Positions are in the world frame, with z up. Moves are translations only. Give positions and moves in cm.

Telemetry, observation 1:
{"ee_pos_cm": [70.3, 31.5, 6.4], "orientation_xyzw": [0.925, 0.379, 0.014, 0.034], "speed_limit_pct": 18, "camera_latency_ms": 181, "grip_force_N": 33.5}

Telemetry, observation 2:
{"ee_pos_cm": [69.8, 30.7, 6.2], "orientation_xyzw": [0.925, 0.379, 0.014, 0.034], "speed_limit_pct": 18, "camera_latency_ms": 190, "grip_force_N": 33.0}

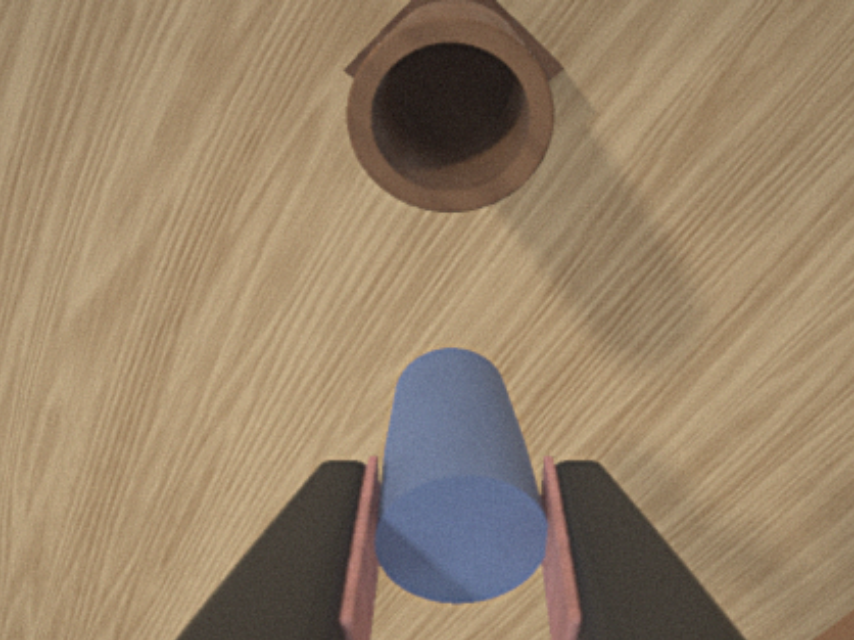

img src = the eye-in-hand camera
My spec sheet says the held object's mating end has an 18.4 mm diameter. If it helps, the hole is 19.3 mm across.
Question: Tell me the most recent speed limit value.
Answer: 18%

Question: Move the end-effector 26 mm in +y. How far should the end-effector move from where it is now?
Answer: [0.0, 2.6, 0.0]

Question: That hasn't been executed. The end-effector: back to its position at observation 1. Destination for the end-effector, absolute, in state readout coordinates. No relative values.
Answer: [70.3, 31.5, 6.4]
